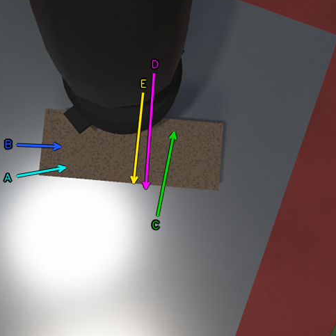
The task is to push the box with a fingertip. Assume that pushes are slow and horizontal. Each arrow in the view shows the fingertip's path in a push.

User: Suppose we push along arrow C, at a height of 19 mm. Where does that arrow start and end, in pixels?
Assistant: From [157, 215] to [173, 132]

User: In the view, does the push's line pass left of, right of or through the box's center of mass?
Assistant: Right of it

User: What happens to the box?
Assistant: It slides, and turns counterclockwise by about 35° (seen from above).
